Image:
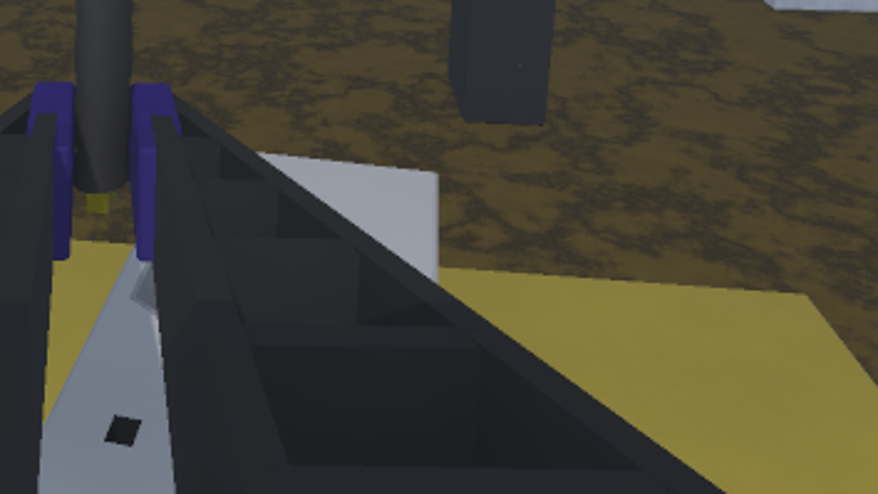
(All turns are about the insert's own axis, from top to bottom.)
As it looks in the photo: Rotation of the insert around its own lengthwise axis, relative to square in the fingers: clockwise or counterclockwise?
Clockwise

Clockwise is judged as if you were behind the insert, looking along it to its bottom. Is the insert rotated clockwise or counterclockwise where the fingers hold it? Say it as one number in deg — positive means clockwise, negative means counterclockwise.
16.8

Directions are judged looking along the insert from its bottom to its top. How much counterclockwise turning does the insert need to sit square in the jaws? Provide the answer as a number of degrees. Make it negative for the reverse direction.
-16.8

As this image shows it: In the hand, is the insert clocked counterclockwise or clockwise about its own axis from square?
Clockwise
